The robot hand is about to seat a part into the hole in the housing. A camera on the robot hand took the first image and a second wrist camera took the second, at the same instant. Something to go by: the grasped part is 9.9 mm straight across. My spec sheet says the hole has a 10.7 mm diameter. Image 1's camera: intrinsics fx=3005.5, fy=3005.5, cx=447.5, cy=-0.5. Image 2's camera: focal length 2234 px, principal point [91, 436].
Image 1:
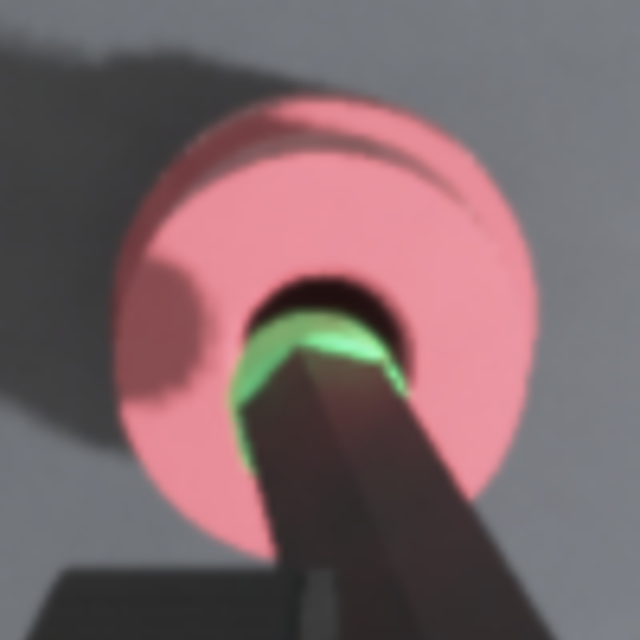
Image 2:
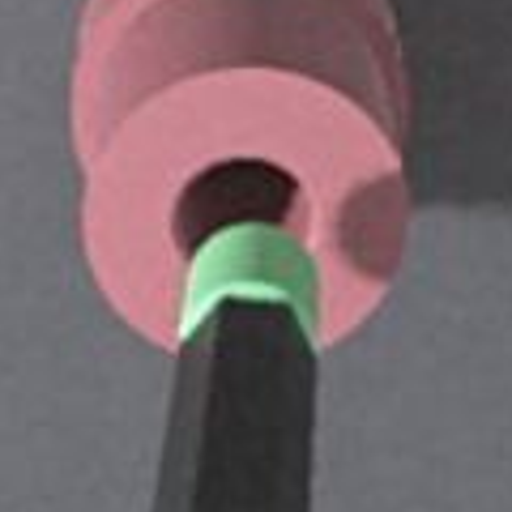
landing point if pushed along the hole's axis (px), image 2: [252, 216]
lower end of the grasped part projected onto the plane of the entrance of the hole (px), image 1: [312, 366]
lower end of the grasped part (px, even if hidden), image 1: [310, 393]
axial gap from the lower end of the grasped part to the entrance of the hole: 11.4 mm
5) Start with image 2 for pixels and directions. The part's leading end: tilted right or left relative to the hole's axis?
right
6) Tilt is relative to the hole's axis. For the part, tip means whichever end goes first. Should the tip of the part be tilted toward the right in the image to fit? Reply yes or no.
no
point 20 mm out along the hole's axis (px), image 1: [319, 408]
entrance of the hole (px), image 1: [321, 359]
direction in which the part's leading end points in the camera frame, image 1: [-0.11, -0.02, 0.99]
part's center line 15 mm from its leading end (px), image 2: [246, 372]
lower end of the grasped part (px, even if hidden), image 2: [256, 278]
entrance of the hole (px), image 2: [245, 222]
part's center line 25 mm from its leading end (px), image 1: [341, 468]
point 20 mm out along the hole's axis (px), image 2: [252, 336]
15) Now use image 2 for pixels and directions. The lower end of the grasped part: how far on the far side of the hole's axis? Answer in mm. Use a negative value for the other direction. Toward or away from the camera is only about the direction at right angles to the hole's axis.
-0.5
